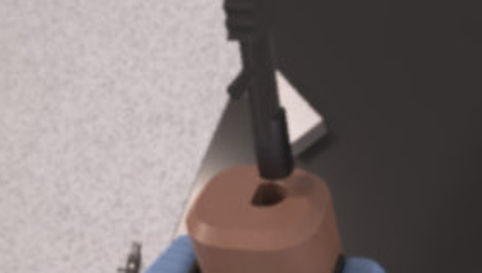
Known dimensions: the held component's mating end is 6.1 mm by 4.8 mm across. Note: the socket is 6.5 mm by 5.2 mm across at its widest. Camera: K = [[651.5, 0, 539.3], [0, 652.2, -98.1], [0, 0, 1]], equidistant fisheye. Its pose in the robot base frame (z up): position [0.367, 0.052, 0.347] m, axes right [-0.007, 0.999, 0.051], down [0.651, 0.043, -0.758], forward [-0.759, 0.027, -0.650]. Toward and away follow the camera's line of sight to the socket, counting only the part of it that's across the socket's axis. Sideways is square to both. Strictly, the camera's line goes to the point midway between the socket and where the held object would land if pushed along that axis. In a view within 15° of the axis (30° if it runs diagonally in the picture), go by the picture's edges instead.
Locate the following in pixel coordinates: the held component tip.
(275, 170)
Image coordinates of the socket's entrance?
(266, 194)
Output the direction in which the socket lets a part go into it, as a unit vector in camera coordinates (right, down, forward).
[0.01, 0.98, 0.19]
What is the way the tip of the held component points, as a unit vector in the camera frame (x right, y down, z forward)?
[-0.01, 0.99, 0.14]
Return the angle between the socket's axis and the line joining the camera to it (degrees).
55
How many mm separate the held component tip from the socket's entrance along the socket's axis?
2.7 mm
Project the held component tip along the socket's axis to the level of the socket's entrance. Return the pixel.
(278, 185)
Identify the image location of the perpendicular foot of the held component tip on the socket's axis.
(263, 179)
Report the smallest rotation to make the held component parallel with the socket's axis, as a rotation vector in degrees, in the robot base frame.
[1, 3, 1]
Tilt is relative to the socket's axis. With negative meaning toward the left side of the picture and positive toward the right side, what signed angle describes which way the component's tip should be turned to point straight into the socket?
+2°
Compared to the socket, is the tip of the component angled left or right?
Left.
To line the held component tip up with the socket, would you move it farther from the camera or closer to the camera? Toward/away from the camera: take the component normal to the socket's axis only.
closer
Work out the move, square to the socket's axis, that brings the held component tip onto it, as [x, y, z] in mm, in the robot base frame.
[2.2, -1.1, 1.2]
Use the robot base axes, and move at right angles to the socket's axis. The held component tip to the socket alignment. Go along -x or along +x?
+x
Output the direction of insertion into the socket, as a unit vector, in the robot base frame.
[0.49, 0.06, -0.87]
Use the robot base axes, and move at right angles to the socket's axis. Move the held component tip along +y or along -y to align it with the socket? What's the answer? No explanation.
-y
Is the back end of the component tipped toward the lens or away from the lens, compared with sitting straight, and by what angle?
Away from the lens, 2°
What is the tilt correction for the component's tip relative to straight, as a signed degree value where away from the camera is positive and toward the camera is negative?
+2°
